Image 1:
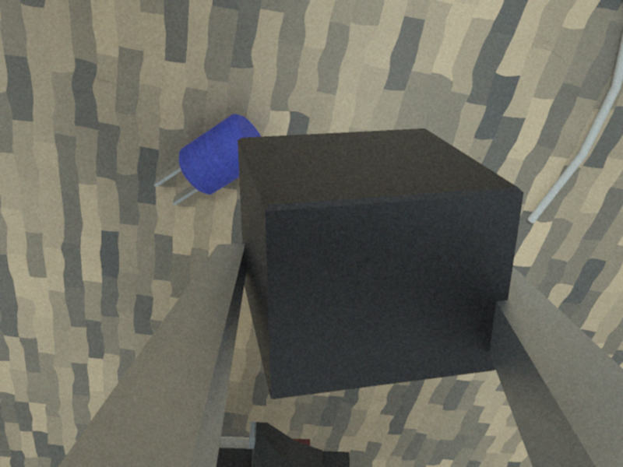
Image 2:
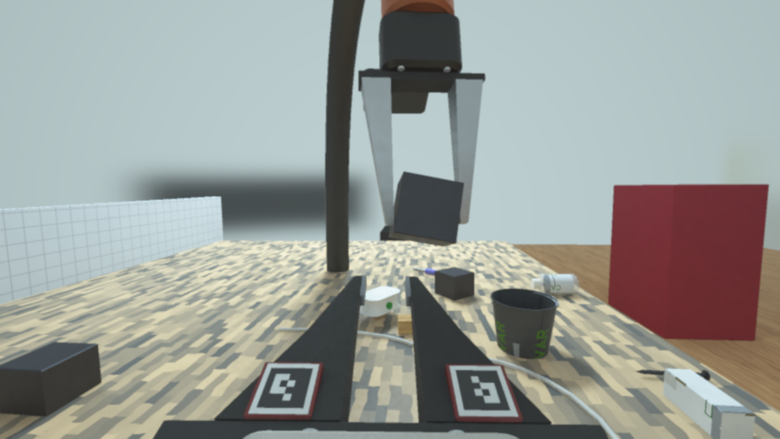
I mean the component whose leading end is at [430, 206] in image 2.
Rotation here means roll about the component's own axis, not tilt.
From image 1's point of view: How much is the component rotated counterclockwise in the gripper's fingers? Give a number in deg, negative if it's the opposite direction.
12

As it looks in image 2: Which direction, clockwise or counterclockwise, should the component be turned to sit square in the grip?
counterclockwise

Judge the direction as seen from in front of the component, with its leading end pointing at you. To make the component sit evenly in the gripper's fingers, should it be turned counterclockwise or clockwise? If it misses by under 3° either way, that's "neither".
counterclockwise
